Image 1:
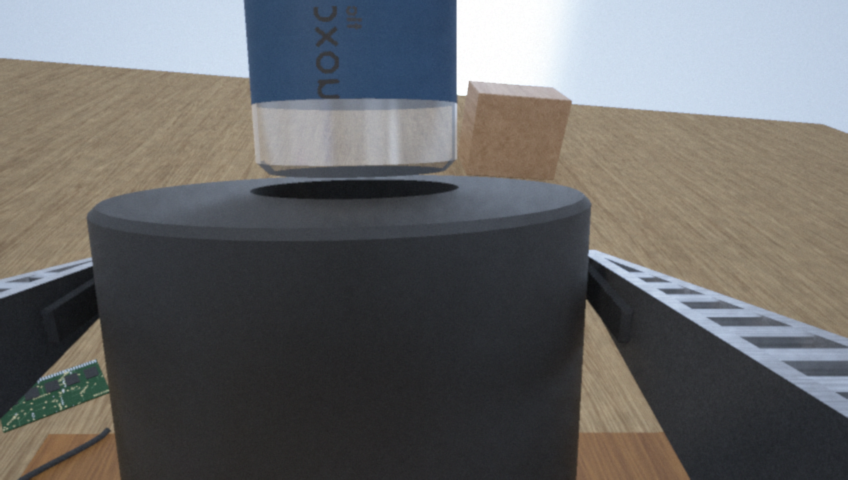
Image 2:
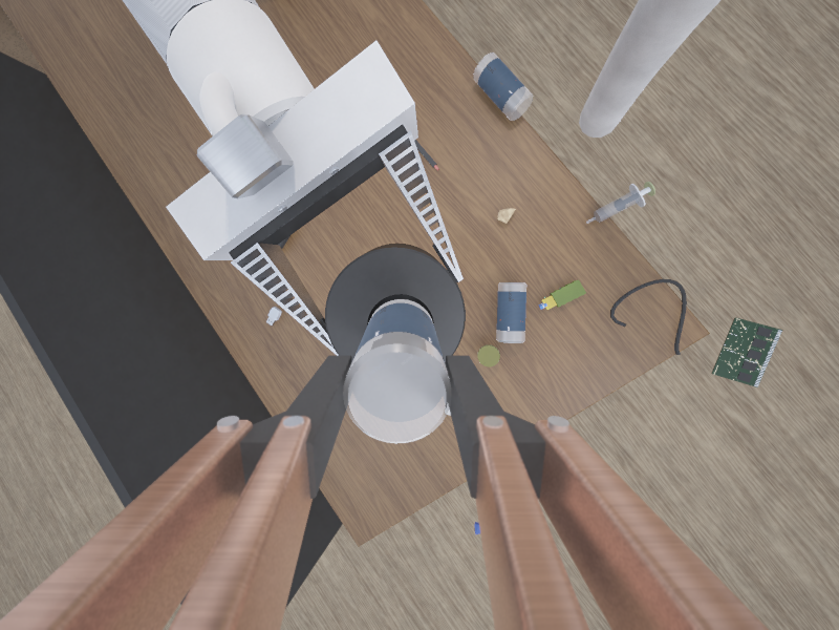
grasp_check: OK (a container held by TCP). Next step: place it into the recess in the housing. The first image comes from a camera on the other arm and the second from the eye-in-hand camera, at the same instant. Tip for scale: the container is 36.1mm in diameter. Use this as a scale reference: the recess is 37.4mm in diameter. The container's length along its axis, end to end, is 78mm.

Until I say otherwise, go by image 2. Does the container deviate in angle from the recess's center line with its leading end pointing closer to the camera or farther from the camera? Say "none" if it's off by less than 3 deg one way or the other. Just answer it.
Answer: none
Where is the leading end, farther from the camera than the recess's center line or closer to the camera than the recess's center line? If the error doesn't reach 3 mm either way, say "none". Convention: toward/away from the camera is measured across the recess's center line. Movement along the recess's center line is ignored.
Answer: none
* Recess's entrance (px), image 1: (356, 187)
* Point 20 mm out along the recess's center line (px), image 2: (399, 338)
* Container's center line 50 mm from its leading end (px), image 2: (399, 365)
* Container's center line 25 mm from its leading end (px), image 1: (353, 27)
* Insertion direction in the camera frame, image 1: [0.01, 0.98, 0.19]
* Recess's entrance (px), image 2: (400, 327)
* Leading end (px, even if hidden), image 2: (401, 330)
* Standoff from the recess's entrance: 3.0 mm
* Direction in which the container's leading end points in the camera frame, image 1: [0.01, 0.98, 0.19]
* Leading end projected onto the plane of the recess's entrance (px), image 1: (359, 186)
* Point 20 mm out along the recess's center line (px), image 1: (353, 73)
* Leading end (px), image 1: (358, 170)
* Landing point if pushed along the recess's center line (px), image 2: (401, 329)
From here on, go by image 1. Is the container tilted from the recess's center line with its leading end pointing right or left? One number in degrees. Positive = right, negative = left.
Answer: 0
